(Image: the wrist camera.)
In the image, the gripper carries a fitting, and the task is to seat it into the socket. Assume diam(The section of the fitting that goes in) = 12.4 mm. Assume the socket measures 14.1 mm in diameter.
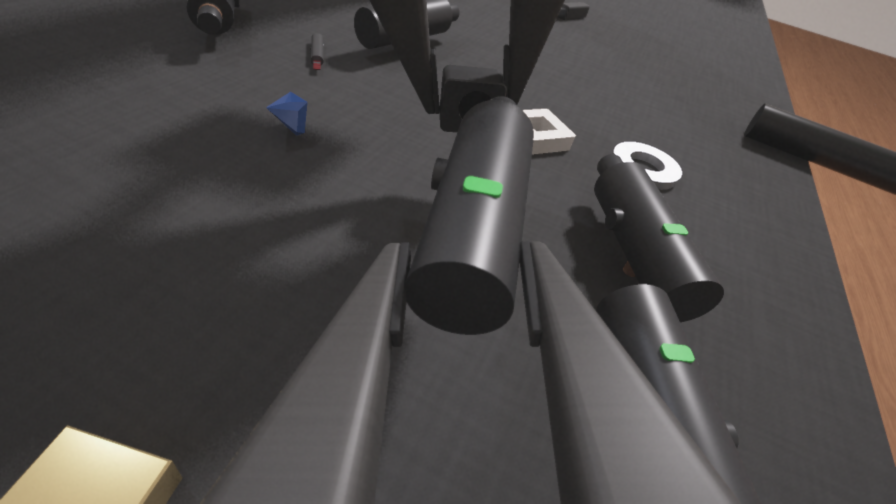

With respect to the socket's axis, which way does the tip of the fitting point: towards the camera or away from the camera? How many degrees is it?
2.3 degrees towards

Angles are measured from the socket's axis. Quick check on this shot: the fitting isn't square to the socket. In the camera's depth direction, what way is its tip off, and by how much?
Toward the camera, 2.3°

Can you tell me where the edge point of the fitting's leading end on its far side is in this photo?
(504, 127)

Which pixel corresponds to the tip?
(501, 112)

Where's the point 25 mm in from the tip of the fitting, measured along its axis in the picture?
(492, 149)

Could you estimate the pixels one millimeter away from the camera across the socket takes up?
2.4

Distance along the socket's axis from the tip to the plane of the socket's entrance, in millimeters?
26 mm

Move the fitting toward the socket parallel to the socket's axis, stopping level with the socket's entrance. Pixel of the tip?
(493, 87)

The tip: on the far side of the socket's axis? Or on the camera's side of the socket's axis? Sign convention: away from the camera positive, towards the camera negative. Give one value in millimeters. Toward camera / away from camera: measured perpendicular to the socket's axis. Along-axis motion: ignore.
-6

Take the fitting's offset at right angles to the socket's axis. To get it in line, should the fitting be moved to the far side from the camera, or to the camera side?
To the far side from the camera, 6 mm.

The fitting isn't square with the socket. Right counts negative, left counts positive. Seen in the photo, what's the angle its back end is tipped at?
13.4°

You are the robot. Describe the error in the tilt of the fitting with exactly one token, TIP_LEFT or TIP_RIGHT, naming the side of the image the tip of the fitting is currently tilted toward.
TIP_RIGHT

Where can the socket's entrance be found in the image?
(476, 108)
